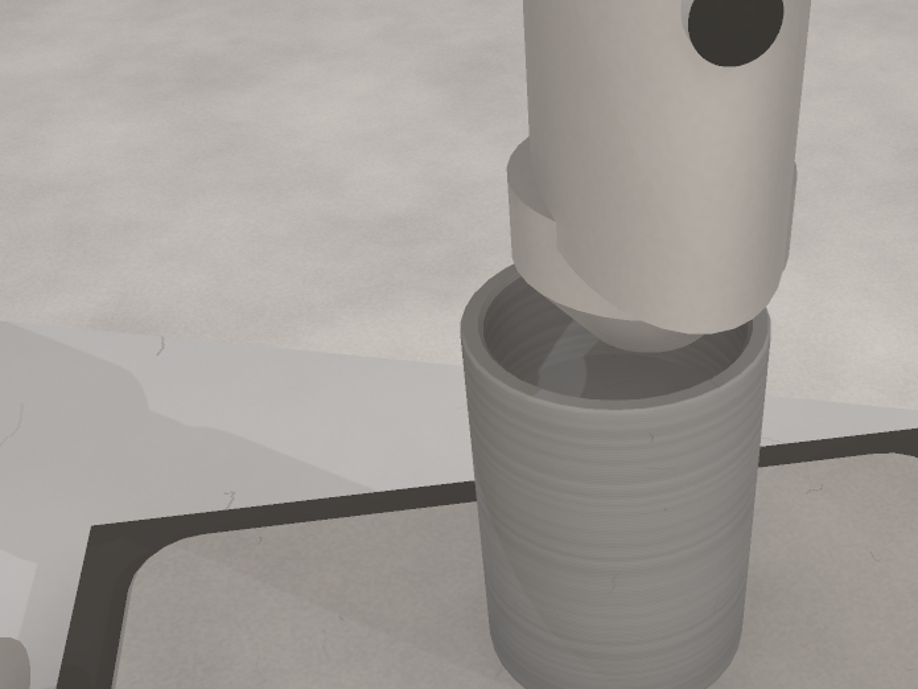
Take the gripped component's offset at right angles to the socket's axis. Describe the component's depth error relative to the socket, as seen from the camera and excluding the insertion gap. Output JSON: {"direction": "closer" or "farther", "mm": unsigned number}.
{"direction": "closer", "mm": 1}
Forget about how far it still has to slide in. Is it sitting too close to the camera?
Yes
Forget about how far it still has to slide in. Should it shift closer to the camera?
No
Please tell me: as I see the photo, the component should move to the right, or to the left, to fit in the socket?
To the left
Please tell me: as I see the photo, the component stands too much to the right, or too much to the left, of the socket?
Too much to the right
